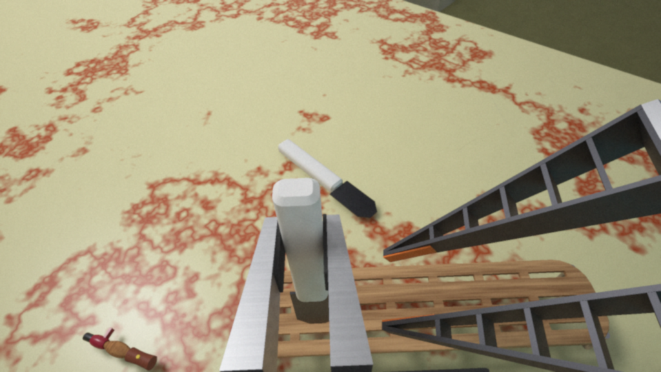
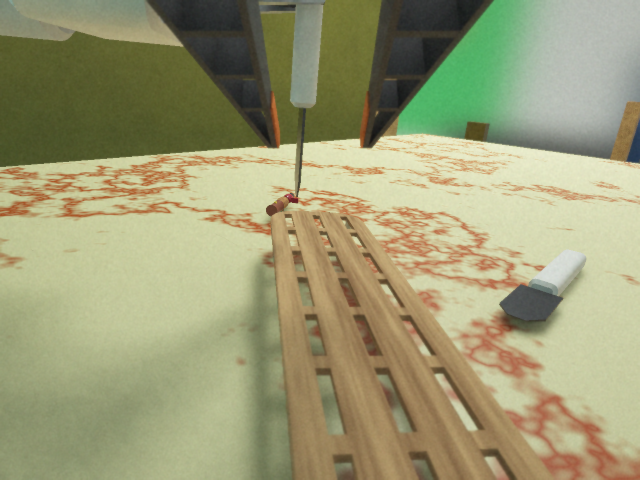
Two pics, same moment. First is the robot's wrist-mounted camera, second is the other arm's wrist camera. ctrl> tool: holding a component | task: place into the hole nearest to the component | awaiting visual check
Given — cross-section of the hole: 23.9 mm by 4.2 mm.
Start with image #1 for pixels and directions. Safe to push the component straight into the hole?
Yes. It's lined up and straight, so slide it straight in.

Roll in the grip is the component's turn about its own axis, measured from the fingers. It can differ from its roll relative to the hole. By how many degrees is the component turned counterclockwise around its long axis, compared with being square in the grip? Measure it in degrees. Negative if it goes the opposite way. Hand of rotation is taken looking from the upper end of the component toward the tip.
0

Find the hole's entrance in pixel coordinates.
(319, 335)

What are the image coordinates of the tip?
(317, 323)

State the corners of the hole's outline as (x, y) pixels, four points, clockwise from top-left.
(299, 333), (339, 331), (340, 338), (299, 340)

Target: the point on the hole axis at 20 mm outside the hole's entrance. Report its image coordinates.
(317, 323)

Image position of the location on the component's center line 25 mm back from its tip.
(314, 304)

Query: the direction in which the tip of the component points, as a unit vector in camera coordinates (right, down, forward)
[0.03, 0.64, 0.77]

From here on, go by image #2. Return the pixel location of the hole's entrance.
(293, 237)

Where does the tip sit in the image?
(296, 195)

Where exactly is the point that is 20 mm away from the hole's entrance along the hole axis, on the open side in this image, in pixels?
(296, 198)

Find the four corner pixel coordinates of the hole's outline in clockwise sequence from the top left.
(287, 229), (295, 230), (299, 246), (290, 246)

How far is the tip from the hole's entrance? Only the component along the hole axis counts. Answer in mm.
21.3 mm

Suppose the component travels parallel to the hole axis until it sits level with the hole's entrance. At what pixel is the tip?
(293, 237)

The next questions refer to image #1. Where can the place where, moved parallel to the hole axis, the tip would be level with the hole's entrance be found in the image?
(319, 335)
